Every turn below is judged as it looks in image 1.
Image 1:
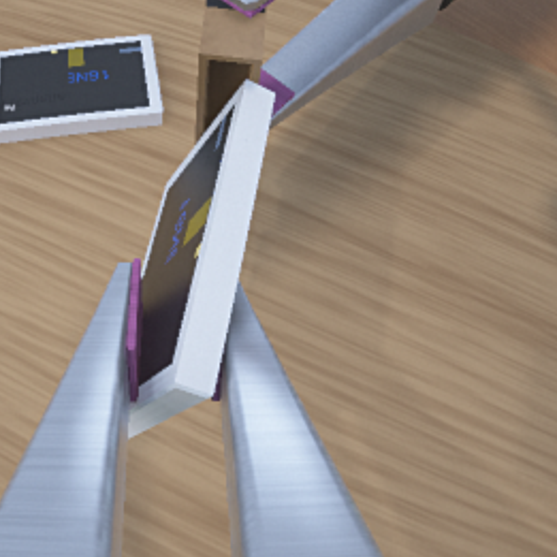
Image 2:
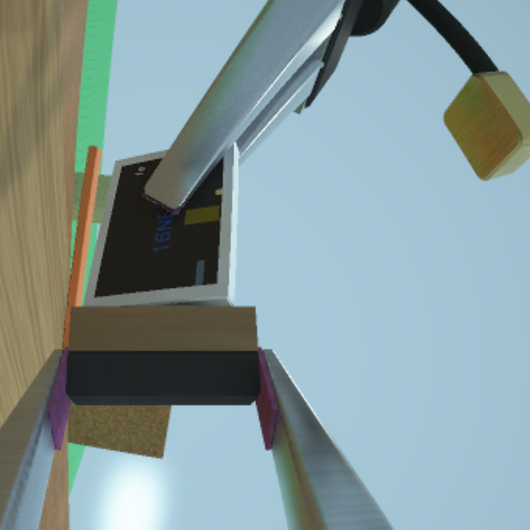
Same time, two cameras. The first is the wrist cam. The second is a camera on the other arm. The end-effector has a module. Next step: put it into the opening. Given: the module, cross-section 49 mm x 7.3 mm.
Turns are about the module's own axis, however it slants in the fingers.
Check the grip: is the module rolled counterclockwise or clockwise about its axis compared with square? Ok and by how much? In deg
Clockwise, 22 deg
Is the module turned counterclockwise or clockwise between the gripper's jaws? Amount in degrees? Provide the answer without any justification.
Clockwise, 22 deg
